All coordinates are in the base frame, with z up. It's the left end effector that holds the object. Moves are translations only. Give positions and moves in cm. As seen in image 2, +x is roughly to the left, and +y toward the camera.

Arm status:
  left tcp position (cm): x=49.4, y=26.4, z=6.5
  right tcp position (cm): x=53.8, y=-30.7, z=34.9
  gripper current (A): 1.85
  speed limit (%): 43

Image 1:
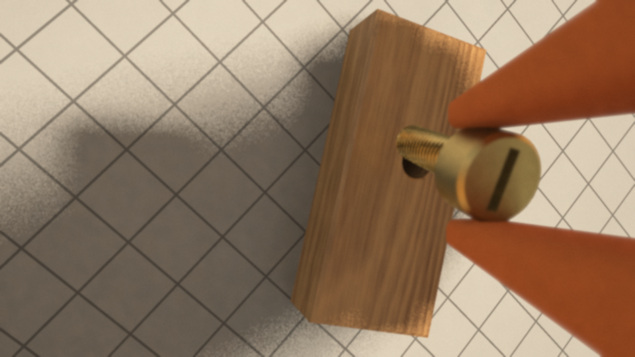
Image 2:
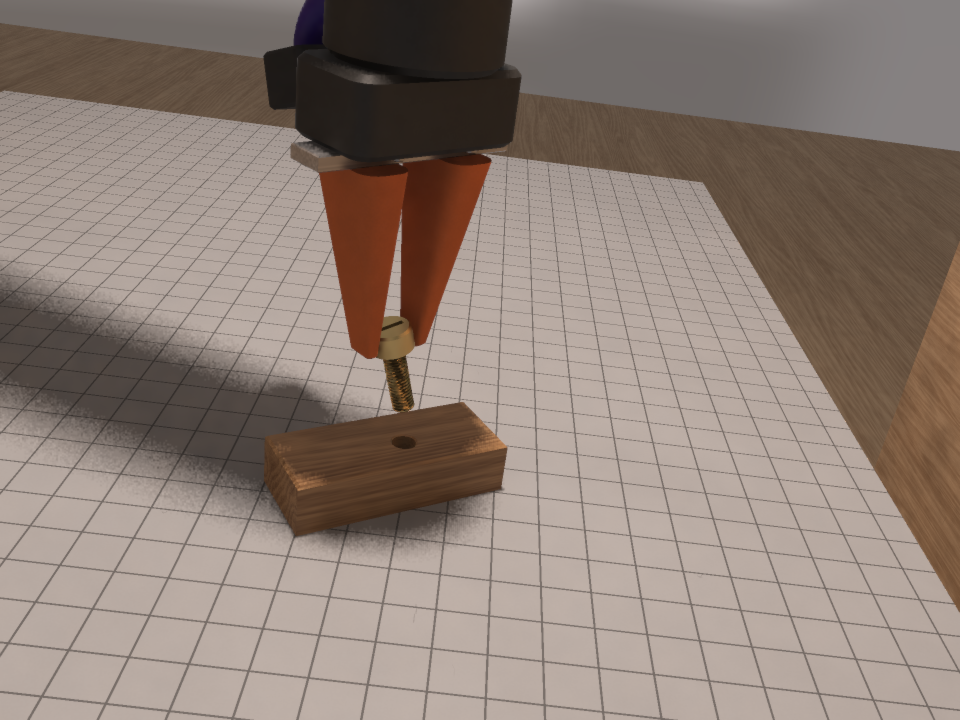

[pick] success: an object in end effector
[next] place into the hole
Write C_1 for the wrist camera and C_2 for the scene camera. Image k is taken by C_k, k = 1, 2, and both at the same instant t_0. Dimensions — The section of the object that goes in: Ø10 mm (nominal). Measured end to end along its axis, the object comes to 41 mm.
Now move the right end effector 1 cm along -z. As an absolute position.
x=53.8, y=-30.7, z=33.9

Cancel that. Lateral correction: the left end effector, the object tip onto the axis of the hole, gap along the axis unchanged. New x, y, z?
x=49.2, y=27.4, z=6.5
